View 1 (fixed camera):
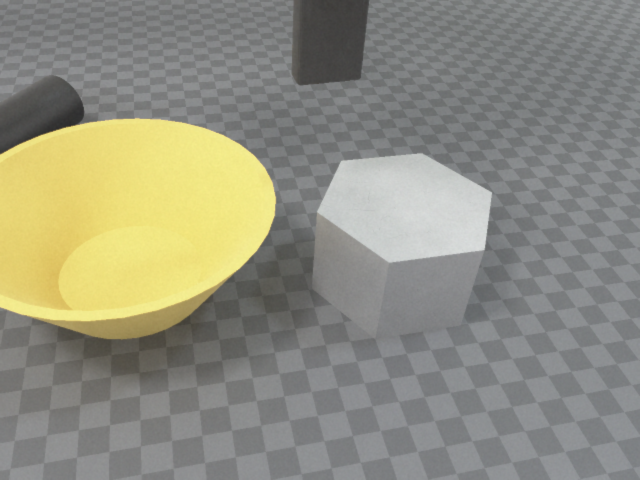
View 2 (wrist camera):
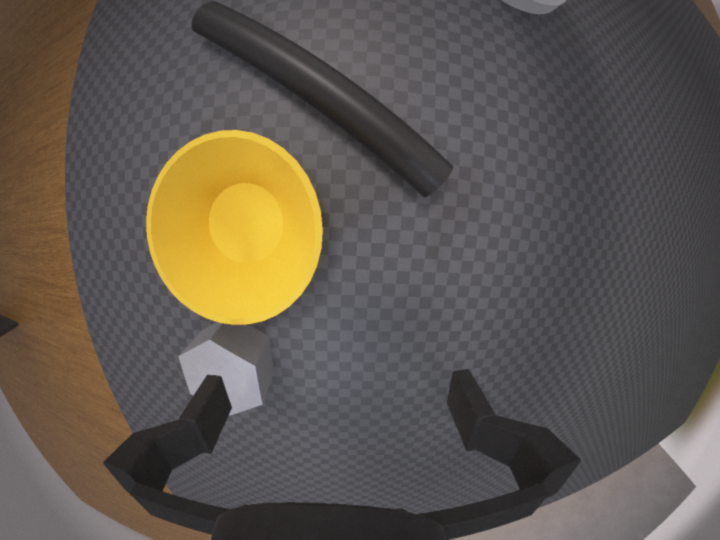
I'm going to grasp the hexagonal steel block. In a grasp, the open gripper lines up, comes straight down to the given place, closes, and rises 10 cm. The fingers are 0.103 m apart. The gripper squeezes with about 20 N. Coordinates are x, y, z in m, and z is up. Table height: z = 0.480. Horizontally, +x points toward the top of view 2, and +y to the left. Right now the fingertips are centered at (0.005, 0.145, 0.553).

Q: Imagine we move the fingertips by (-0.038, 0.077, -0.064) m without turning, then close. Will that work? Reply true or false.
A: true

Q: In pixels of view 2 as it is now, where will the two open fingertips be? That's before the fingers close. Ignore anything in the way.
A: (179, 367) and (304, 374)
